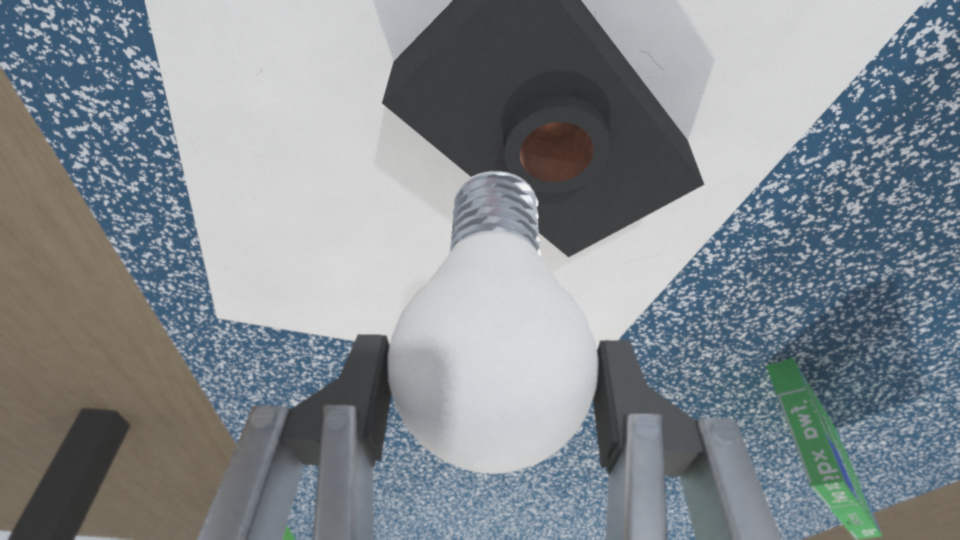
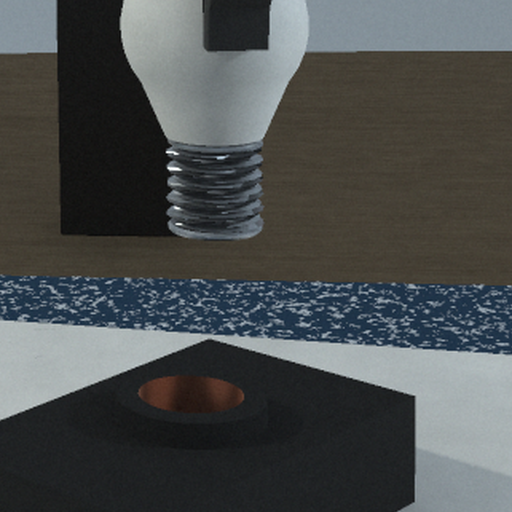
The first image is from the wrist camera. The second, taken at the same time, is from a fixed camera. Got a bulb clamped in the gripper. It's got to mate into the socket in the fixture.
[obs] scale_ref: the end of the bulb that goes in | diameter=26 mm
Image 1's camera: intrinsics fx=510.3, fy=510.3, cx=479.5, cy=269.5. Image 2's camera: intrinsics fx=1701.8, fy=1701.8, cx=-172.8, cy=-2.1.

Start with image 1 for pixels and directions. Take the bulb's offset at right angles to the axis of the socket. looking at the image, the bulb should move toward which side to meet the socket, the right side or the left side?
the right side
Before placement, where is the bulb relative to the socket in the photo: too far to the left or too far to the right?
It's too far to the left.
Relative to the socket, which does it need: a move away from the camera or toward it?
away
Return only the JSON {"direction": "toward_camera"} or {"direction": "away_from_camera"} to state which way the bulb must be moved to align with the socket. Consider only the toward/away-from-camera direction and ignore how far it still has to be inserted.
{"direction": "away_from_camera"}
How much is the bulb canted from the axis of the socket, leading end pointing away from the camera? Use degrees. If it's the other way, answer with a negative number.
0
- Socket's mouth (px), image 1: [556, 153]
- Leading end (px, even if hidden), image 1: [495, 201]
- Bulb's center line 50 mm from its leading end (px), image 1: [492, 340]
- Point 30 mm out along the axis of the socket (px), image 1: [562, 209]
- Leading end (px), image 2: [215, 229]
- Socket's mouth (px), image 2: [191, 393]
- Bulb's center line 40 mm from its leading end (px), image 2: [214, 84]
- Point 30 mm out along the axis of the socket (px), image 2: [189, 282]
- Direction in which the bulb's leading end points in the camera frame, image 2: [0.04, 0.99, 0.13]
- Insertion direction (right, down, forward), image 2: [0.04, 0.99, 0.13]
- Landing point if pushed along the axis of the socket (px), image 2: [216, 363]
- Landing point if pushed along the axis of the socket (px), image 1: [497, 129]
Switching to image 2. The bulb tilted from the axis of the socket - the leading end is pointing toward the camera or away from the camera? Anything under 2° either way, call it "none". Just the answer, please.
none
